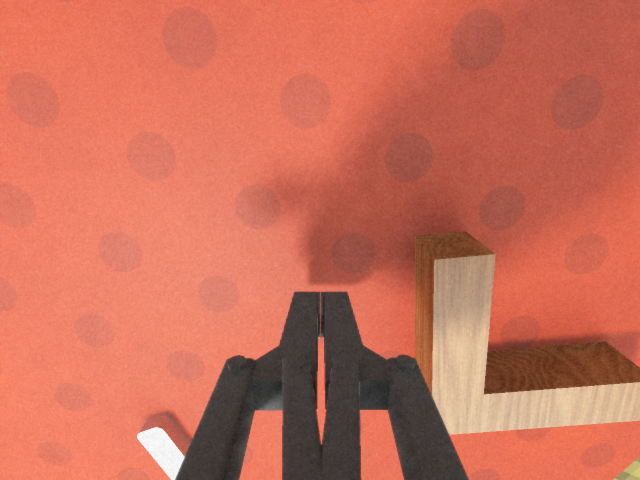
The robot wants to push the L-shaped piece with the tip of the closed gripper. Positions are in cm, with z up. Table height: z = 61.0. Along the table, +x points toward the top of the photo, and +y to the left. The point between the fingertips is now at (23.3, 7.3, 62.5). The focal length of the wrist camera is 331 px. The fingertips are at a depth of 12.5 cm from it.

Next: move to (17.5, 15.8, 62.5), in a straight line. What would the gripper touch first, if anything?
Nothing
